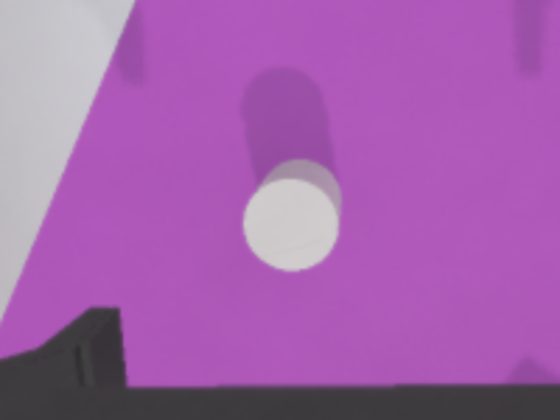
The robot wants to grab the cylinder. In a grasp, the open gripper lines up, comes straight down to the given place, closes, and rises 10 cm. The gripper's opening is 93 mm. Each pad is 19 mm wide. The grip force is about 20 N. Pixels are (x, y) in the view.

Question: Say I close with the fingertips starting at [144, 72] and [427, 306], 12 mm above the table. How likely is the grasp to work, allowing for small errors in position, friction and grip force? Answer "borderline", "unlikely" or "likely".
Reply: likely
